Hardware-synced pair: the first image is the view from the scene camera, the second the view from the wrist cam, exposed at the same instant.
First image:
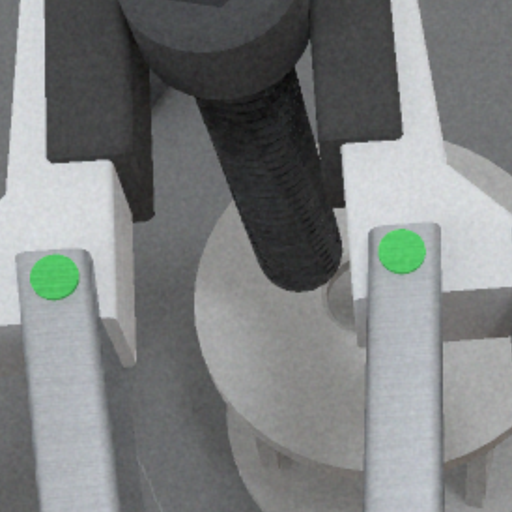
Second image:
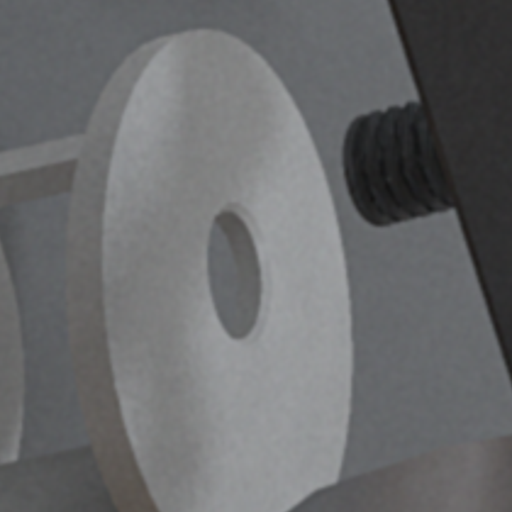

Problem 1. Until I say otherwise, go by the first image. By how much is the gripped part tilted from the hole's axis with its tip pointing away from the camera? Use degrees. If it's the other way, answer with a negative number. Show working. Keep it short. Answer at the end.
Tip at (300, 254)
50 mm back along its center line: (240, 69)
If it were straight, that would be at (267, 37)
The difference has a component of 28.0 px closer to the camera
At about 7.6 px/mm, that's 28.0 / 7.6 = 3.7 mm
Its tail end leans asin(3.7 / 50) = 4° that way, so its tip points farther from the camera
=> +4
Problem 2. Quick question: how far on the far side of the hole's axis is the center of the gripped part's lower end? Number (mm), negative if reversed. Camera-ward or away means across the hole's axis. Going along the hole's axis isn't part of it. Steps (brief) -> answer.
The first image: tip at (300, 254), hole at (370, 292)
The second image: tip at (368, 171), hole at (240, 272)
Let g be the gap along the axis, d the offset away from the first image's camera, and s the offset to the right in the first image
s ≈ -9.4 mm
In the first image it looks 5.8 mm out along the axis: 0.46 g + 0.89 d + 0.04 s = 5.8
In the second image it looks 13.5 mm out along the axis: 0.91 g + 0.37 d + 0.2 s = 13.5
Solving: g = 17.8 mm, d = -2.3 mm
=> -2.3
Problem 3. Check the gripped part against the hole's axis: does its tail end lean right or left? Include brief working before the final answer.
Tip at (300, 254)
50 mm back along its center line: (240, 69)
If it were straight, that would be at (267, 37)
The difference has a component of 30.2 px left
At about 9.13 px/mm, that's 30.2 / 9.13 = 3.3 mm
Its tail end leans asin(3.3 / 50) = 4° that way, so its tip points right
=> left
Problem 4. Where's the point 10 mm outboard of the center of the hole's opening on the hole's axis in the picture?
(368, 260)
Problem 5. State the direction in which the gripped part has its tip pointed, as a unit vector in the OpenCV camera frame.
[0.02, 0.31, 0.95]
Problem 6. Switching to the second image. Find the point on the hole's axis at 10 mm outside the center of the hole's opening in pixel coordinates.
(330, 252)
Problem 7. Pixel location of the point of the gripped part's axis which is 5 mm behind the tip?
(413, 159)
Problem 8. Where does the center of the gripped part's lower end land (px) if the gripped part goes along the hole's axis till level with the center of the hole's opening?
(203, 208)
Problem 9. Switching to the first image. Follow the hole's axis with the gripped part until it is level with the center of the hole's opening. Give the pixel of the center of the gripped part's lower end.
(309, 312)
